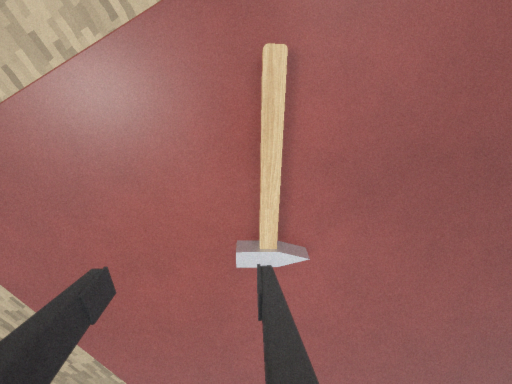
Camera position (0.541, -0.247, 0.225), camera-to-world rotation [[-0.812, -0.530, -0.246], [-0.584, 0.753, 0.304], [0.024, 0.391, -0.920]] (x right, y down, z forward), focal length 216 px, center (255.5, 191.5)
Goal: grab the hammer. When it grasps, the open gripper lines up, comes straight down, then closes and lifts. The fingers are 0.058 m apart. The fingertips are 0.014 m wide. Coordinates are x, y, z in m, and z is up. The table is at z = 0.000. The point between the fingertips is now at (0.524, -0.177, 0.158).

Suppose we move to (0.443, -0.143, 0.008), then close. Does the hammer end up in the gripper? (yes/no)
yes

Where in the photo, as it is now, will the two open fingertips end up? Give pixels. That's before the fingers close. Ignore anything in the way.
(242, 230) and (291, 229)

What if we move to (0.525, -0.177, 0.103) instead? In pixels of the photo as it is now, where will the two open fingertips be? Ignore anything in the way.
(160, 213) and (252, 211)

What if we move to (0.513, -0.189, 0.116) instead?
(181, 219) and (282, 218)

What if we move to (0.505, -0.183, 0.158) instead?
(162, 289) and (301, 287)

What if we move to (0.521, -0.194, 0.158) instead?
(136, 255) and (288, 253)

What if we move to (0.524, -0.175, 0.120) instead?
(150, 231) and (252, 229)

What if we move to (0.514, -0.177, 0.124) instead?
(164, 240) and (269, 238)

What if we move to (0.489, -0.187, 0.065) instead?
(224, 204) and (294, 203)
